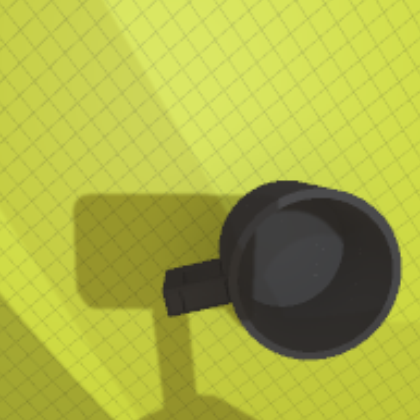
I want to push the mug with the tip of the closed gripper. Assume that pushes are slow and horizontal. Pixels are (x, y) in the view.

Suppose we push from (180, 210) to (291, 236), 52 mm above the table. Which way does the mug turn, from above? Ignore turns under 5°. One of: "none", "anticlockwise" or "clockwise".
clockwise
